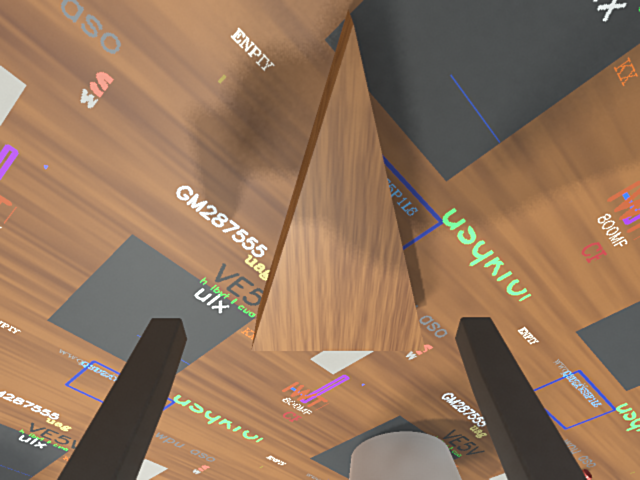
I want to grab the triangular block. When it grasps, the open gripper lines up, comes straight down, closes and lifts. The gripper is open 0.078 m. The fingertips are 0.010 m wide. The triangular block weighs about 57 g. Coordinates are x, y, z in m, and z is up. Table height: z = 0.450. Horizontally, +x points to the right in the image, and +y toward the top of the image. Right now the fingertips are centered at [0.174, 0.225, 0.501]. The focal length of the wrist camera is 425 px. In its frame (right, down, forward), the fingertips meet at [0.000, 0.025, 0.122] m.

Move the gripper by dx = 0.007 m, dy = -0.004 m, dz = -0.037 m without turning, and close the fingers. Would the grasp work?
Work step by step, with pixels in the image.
Open fingertips: [232, 259] and [448, 259]
Their height above the table: 0.014 m
Way in: clear.
The fingers overlap it by 0.009 m from their tips.
Width at the pads: 0.048 m
Once gripped, the pads press on it about 15° from head-on.
Weight: about 57 g
Center of mass: [340, 255], 0.000 m horizontally from the middle of where it's gripped
The pads can hold that.
Answer: Yes.
